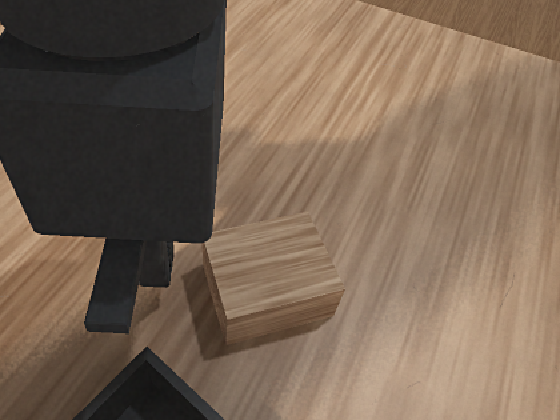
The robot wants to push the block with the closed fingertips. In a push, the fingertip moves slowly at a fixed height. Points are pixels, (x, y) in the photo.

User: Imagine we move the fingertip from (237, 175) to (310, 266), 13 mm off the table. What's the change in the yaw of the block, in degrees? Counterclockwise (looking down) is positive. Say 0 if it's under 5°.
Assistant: -46
